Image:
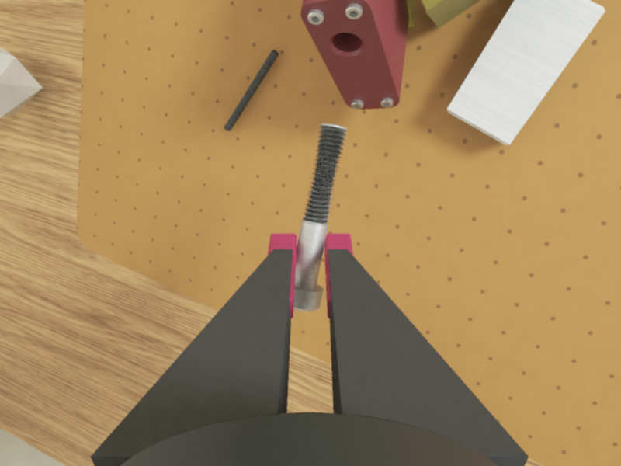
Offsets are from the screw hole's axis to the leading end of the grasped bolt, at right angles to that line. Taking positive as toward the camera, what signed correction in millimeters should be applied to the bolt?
+1 mm
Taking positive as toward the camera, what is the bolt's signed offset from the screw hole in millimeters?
-1 mm
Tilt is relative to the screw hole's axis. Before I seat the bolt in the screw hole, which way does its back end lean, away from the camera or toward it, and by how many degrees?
Away from the camera, by 21 degrees.
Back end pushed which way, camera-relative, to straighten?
Toward the camera.
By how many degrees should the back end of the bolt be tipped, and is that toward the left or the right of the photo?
2°, toward the right.
